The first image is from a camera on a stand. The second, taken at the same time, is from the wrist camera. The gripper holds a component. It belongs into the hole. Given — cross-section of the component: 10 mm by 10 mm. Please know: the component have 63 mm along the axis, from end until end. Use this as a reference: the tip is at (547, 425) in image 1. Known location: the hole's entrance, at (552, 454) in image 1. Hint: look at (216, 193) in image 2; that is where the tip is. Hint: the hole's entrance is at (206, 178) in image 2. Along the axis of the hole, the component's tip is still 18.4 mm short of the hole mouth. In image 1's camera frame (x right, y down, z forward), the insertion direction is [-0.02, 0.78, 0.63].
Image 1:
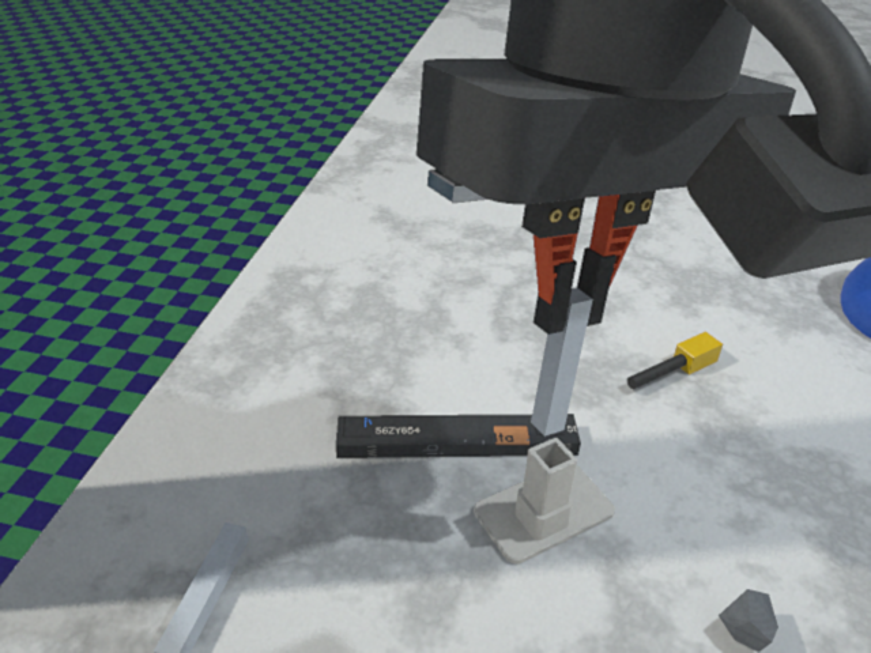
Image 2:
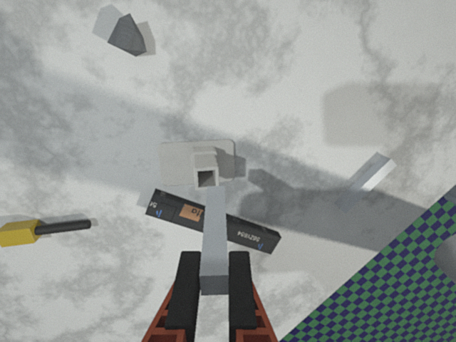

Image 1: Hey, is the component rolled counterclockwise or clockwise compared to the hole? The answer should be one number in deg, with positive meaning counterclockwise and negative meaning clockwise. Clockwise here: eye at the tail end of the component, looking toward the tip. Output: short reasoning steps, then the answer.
Across its tip, its midline runs from (537, 428) to (556, 422)
Matched to the hole, that would run from (537, 428) to (556, 422)
So it's rolled about 0°
Answer: 0
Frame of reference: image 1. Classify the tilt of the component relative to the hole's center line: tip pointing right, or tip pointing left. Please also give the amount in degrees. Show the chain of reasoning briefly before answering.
Tip at (547, 425)
50 mm back along its center line: (567, 324)
If it were straight, that would be at (562, 333)
The difference has a component of 3.7 px right
At about 2.65 px/mm, that's 3.7 / 2.65 = 1.4 mm
Its tail end leans asin(1.4 / 50) = 2° that way, so its tip points left
Answer: 2° left
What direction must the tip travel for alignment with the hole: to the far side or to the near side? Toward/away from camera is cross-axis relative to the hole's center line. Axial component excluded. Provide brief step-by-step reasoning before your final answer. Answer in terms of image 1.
Image 1: tip at (547, 425), hole at (552, 454)
Image 2: tip at (216, 193), hole at (206, 178)
Let g be the gap along the axis, d the offset away from image 1's camera, and s the offset to the right in image 1
s ≈ -4.4 mm
In image 1 it looks 11.4 mm out along the axis: 0.68 g + 0.74 d + 0.01 s = 11.4
In image 2 it looks 3.9 mm across the axis (right is positive): -0.75 d - 0.66 s = 3.9
Solving: g = 18.3 mm, d = -1.3 mm
Answer: Far side
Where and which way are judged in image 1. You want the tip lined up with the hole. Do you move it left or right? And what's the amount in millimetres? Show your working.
Tip at (547, 425), hole at (552, 454)
Gap along the axis ≈ 18.4 mm
Pushed straight in, it lands at (542, 455)
Its miss has a component of 10.2 px left
Scale that way ≈ 2.33 px/mm
Offset = 10.2 / 2.33 = 4.4 mm
Answer: 4.4 mm right
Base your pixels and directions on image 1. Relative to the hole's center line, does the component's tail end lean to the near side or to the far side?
Far side
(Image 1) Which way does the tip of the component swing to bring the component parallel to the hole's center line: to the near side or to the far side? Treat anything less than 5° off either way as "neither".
Far side
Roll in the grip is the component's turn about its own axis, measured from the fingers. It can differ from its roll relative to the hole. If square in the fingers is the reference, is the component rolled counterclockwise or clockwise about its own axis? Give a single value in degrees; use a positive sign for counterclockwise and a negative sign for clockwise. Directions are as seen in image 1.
1
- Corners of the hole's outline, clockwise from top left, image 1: (534, 450), (555, 441), (571, 459), (549, 468)
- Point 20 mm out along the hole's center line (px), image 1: (558, 422)
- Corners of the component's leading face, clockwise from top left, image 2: (207, 186), (224, 185), (224, 200), (207, 201)
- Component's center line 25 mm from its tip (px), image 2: (215, 219)
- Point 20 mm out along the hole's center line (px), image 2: (209, 192)
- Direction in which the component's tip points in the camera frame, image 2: [-0.03, -0.43, 0.90]
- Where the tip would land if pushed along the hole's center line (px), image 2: (213, 181)
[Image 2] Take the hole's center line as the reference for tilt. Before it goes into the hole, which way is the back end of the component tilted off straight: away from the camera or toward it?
The back end is tilted 4° away from the camera.
